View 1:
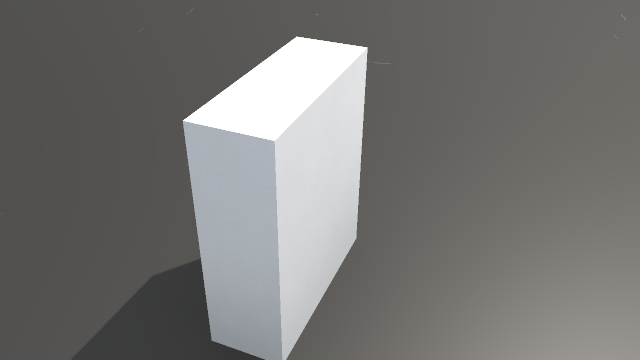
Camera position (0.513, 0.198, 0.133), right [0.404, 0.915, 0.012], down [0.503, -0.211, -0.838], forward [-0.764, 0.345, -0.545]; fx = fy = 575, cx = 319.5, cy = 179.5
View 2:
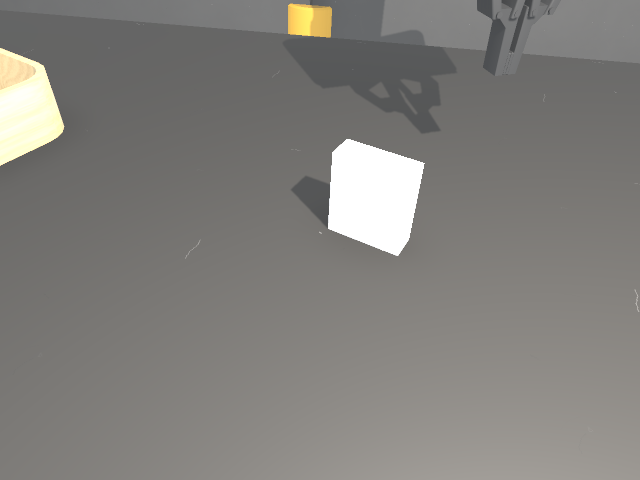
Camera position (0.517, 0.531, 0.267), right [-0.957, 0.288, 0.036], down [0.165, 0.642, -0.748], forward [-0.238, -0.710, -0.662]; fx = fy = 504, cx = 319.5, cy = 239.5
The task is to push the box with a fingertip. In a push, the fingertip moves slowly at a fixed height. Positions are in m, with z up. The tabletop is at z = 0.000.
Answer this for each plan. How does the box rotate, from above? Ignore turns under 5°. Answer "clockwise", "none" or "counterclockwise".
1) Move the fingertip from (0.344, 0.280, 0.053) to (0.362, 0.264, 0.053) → none
